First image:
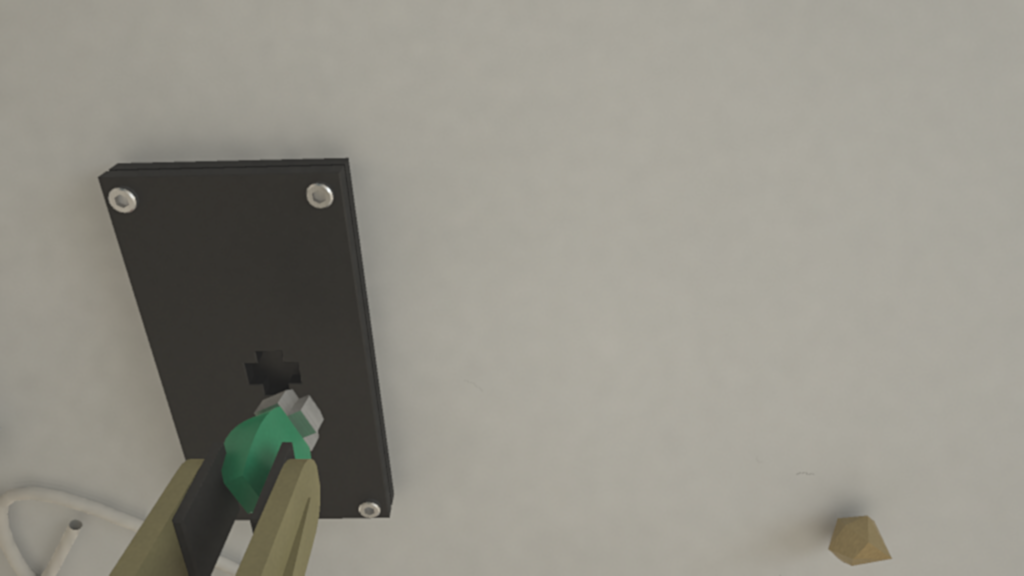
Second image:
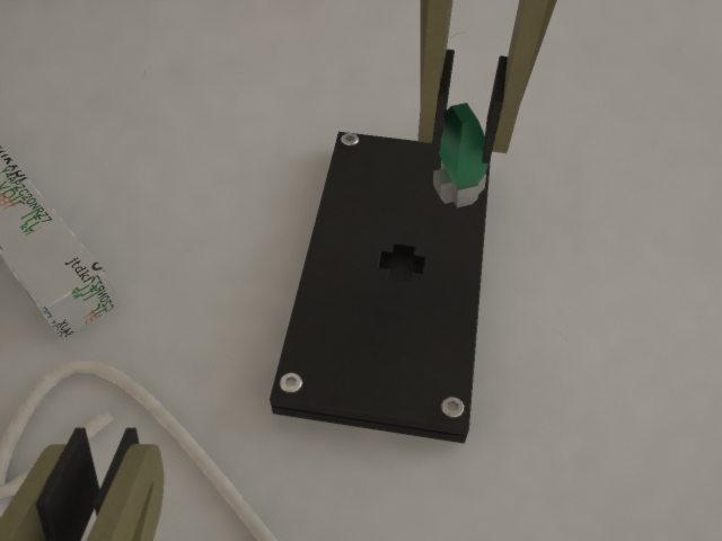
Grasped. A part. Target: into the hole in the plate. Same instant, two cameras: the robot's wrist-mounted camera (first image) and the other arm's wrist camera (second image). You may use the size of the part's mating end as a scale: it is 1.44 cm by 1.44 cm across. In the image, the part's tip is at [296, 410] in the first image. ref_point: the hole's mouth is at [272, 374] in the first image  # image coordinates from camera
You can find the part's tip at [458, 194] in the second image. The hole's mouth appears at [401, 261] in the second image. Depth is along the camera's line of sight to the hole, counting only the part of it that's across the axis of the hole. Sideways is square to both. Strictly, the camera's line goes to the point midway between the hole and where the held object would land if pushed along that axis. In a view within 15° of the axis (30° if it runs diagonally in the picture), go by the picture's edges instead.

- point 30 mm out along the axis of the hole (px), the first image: [237, 445]
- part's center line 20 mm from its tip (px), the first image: [265, 461]
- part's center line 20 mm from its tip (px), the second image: [462, 143]
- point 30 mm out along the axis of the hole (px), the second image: [407, 203]
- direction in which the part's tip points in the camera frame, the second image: [0.04, 0.65, 0.76]
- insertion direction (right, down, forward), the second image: [-0.01, 0.58, 0.82]
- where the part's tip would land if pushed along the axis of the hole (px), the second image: [448, 248]
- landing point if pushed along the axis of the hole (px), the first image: [321, 348]

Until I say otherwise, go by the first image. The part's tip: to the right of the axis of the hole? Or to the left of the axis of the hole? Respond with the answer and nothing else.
right

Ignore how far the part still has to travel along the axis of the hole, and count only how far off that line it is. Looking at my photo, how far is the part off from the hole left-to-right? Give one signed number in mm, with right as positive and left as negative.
+9.2 mm

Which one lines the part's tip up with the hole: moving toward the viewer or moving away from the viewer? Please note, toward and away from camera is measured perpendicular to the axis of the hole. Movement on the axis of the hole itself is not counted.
away

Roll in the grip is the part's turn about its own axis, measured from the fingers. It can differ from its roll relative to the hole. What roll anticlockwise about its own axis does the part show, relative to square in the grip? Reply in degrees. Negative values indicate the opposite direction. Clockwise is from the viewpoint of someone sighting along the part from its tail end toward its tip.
27

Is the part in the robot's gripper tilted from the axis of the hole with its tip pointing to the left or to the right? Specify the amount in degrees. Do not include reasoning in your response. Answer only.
6° right

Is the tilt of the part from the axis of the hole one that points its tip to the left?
no

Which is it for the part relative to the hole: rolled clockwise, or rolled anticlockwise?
anticlockwise

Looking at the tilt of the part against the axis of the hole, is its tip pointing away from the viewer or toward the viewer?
away

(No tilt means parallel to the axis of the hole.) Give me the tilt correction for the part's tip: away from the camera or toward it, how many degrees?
Toward the camera, 2°
